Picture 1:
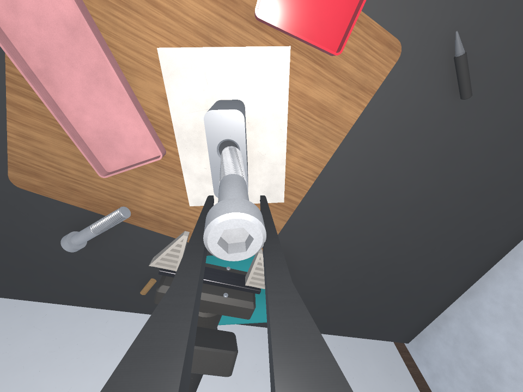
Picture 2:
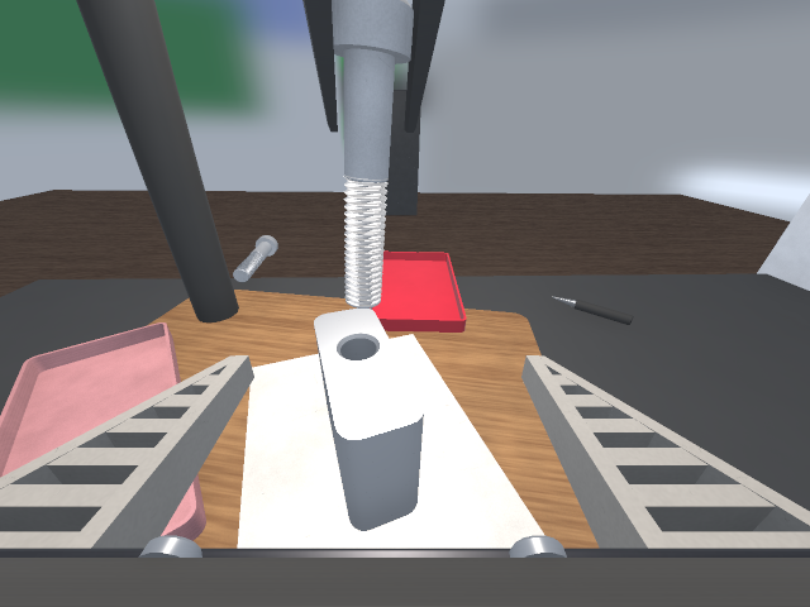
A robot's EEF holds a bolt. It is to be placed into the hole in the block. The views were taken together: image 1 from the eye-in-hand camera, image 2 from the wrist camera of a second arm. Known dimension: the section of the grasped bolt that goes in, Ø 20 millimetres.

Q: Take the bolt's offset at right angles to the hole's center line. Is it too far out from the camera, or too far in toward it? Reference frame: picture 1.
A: Too far in toward the camera, 5.1 mm.
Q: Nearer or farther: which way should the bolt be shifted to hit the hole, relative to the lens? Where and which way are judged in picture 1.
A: Farther
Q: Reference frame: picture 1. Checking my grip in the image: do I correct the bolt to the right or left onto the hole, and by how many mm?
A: Left, 4.0 mm
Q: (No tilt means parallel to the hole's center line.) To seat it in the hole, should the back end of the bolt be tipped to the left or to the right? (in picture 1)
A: left
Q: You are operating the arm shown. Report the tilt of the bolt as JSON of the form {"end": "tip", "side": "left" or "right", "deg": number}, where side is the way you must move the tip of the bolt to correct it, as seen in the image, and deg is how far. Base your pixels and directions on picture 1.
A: {"end": "tip", "side": "right", "deg": 4}
